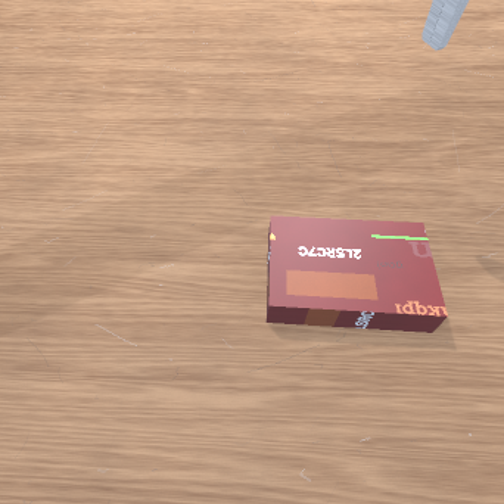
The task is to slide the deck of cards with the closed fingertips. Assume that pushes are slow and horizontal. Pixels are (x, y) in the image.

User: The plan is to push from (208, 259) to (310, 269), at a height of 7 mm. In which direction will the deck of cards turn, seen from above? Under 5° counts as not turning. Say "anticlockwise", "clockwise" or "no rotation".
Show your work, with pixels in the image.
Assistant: In the image, it goes mostly right.
The center of mass is at (347, 271).
The push's line passes through the center of mass.
Pushing right, through the center of mass, slides it with almost no turn.
Answer: no rotation
